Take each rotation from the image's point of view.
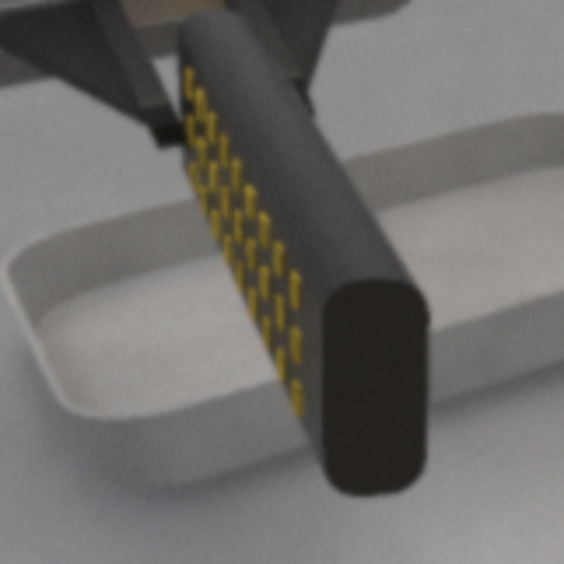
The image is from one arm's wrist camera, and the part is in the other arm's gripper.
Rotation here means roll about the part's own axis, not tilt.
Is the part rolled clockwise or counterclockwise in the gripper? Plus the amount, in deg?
Clockwise, 17°
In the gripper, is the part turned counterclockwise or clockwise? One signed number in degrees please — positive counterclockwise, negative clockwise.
-17
